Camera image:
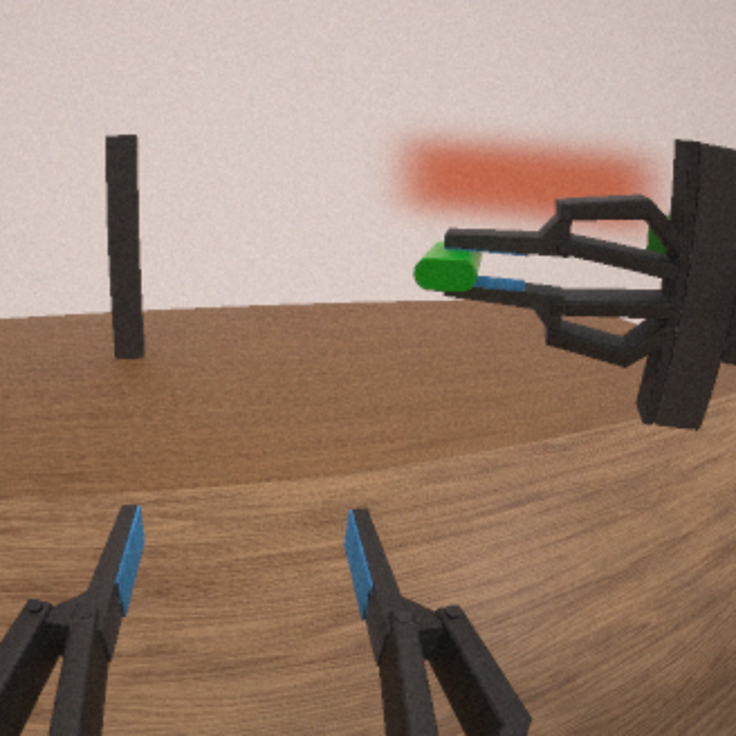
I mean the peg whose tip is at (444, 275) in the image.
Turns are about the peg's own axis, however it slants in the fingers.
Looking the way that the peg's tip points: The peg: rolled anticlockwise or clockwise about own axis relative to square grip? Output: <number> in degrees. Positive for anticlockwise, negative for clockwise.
-3.3
